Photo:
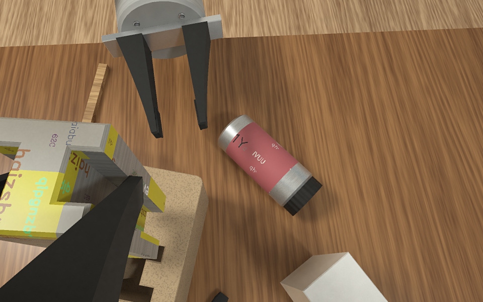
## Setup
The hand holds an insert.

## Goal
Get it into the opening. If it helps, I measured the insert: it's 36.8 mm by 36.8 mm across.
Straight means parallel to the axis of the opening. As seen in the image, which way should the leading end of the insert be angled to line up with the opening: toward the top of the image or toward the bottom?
top
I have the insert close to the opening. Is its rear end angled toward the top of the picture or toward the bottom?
Top
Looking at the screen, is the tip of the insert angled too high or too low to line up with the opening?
Too low
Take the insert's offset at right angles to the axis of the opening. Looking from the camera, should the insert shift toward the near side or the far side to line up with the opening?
Far side
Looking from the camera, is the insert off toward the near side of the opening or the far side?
Near side
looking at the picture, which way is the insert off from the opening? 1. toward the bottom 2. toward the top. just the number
2
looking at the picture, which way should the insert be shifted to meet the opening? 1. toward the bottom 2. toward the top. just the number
1
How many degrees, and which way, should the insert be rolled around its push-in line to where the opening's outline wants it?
7° clockwise.
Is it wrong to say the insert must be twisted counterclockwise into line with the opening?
Yes
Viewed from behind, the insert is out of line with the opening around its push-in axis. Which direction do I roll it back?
Clockwise
